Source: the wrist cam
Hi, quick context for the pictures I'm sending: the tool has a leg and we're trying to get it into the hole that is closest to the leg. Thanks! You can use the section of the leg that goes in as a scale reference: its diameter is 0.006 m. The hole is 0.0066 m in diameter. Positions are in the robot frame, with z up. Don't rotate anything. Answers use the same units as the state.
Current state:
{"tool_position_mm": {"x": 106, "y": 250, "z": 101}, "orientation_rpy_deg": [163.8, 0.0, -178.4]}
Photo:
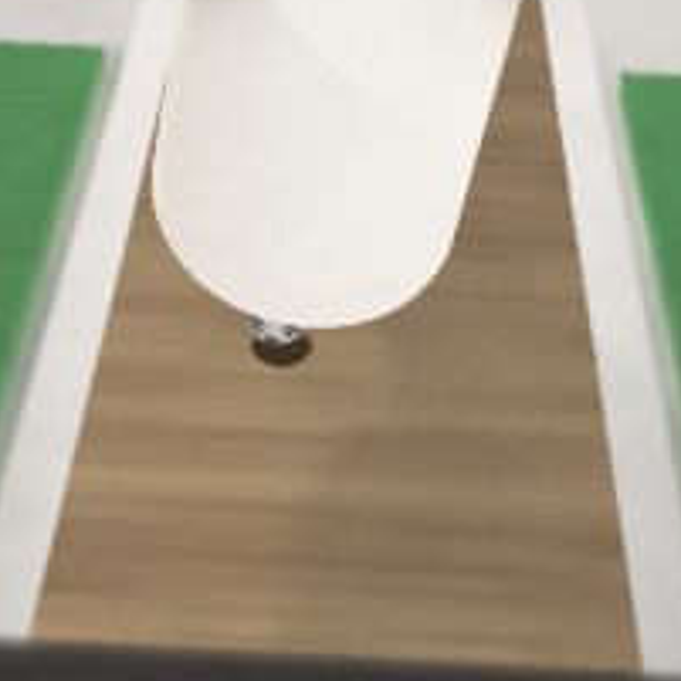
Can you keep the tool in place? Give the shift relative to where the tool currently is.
{"x": 0, "y": 0, "z": 0}
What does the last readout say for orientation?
[163.8, 0.0, -178.4]
